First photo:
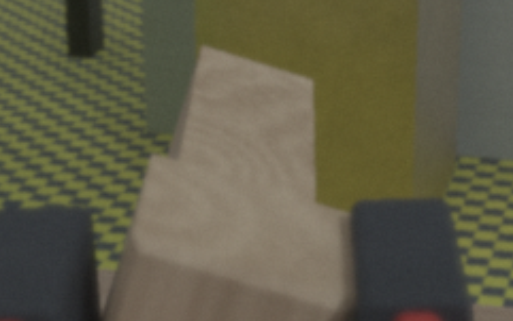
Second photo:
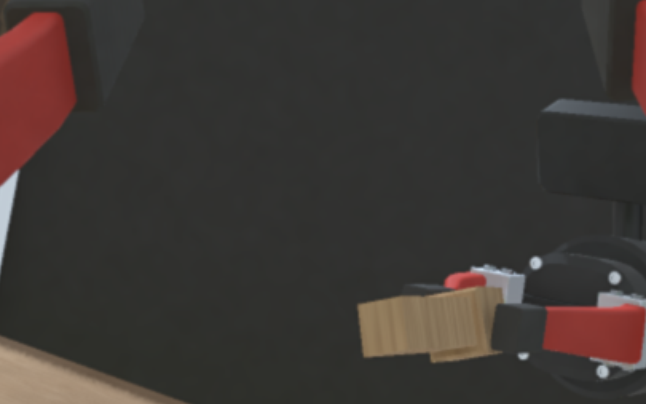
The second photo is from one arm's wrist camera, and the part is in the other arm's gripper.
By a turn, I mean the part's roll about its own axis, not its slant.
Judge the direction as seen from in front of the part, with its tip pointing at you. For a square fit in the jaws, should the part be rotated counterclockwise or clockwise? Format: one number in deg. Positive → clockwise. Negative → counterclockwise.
+19.6
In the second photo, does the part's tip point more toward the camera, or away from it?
Toward
